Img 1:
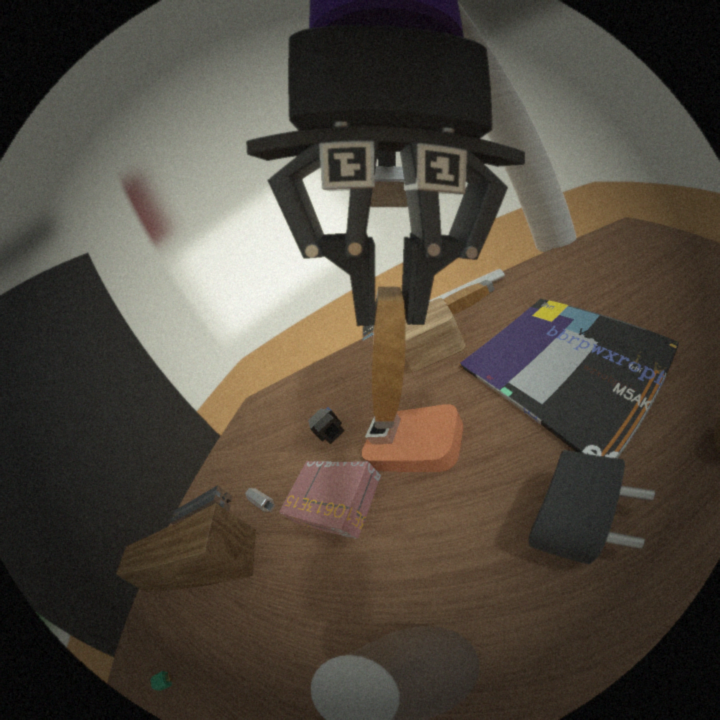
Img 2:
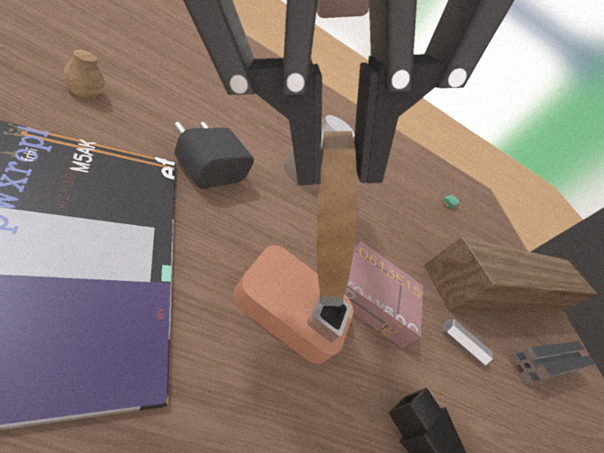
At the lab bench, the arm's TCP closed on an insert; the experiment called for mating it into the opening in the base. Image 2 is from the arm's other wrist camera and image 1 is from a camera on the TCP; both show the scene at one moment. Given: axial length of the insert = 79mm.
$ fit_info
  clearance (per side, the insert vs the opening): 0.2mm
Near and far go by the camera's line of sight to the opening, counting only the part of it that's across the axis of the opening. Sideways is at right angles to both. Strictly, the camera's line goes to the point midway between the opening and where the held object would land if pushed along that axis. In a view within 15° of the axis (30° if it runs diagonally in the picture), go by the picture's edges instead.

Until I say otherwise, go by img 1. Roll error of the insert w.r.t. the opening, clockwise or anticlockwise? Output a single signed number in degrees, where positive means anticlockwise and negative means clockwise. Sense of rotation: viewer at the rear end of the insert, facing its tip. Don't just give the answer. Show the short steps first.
Across its tip, its midline runs from (375, 419) to (392, 419)
Matched to the opening, that would run from (376, 417) to (391, 421)
So it's rolled about 19° anticlockwise
So: 19
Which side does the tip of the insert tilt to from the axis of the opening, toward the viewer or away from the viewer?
Away
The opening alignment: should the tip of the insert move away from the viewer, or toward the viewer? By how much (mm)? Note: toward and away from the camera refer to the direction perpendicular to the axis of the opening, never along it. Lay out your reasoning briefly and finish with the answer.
Img 1: tip at (383, 419), opening at (380, 423)
Img 2: tip at (331, 294), opening at (334, 311)
Let g be the gap along the axis, d the offset away from img 1's camera, and s the offset to the right in img 1
s ≈ 3.2 mm
In img 1 it looks 1.0 mm out along the axis: 0.79 g + 0.61 d - 0.01 s = 1.0
In img 2 it looks -7.1 mm across the axis (down is positive): 0.91 d - 0.4 s = -7.1
Solving: g = 6.2 mm, d = -6.4 mm
So: 6.4 mm away
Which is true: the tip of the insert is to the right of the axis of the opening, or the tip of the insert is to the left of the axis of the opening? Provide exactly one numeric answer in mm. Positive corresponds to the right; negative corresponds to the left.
3.2
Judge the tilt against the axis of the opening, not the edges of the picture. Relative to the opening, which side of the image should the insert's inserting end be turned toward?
Right
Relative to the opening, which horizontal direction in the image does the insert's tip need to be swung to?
Right
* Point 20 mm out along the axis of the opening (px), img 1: (364, 402)
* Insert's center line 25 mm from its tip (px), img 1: (385, 389)
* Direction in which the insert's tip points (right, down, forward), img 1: [0.02, 0.80, 0.60]
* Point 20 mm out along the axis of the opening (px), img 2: (357, 292)
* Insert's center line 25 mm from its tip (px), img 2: (333, 256)
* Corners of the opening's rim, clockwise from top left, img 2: (329, 293), (347, 307), (338, 330), (319, 316)
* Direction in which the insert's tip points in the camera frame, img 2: [0.02, 0.80, 0.60]
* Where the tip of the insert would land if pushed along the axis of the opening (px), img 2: (324, 300)
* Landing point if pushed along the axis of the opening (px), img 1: (388, 425)
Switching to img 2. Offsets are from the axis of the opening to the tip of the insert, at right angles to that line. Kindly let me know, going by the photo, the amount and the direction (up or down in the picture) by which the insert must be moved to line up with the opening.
Down, 7.1 mm
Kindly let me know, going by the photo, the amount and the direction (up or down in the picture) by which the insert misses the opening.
Up, 7.1 mm
